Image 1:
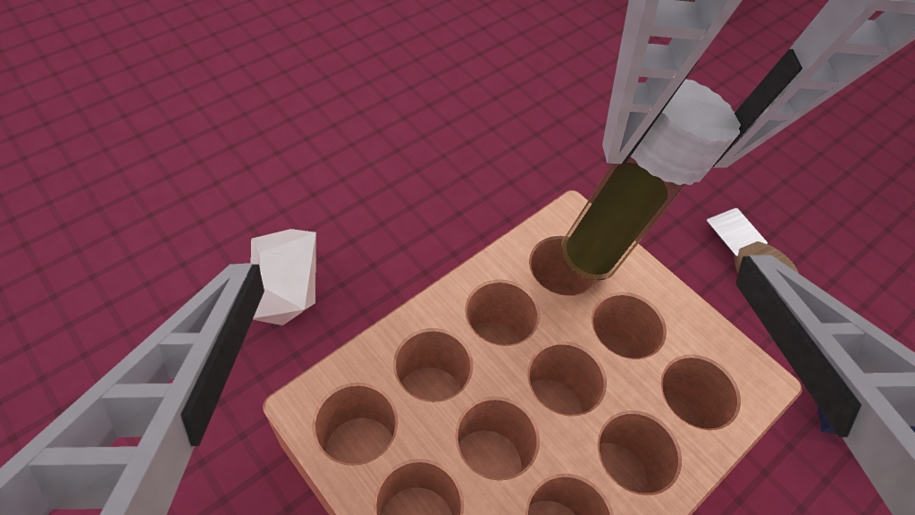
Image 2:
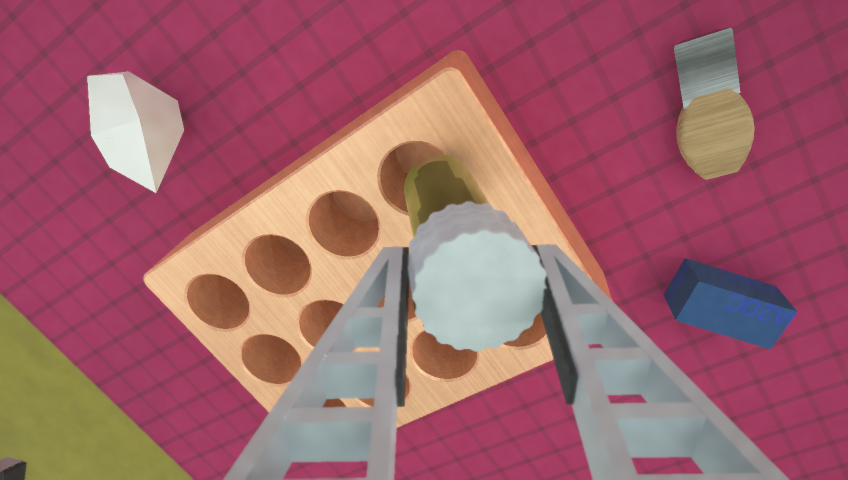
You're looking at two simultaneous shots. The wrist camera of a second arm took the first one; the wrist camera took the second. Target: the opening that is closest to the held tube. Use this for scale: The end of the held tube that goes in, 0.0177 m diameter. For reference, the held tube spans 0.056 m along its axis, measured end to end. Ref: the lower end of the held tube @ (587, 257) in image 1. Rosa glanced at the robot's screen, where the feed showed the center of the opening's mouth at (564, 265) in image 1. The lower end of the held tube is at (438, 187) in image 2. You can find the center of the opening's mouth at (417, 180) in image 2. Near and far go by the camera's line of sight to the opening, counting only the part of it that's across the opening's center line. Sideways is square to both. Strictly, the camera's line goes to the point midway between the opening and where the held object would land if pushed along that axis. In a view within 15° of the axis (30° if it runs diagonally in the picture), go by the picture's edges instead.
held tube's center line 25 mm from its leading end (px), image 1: (629, 200)
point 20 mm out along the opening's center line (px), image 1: (580, 225)
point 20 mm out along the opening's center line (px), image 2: (405, 210)
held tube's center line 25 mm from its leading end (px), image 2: (452, 223)
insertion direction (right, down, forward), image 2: [0.12, -0.44, 0.89]
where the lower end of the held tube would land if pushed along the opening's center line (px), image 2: (440, 182)
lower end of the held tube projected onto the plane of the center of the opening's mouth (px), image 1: (584, 264)
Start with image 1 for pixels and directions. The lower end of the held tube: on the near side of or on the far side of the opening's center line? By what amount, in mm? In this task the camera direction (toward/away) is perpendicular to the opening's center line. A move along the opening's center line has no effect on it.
2.8 mm to the far side
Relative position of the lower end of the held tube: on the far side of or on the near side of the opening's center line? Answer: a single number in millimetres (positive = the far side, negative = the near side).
2.8
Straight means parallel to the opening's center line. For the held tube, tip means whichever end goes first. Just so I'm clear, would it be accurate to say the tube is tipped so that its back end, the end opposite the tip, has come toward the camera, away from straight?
No
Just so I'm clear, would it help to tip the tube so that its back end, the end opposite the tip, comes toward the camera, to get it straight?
Yes
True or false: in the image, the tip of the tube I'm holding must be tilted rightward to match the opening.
True
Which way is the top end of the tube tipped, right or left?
It's tipped right.
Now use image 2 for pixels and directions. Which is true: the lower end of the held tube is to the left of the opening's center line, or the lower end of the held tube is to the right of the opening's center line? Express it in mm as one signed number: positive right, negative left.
5.8
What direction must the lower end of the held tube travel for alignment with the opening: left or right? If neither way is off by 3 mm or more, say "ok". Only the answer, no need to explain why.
left
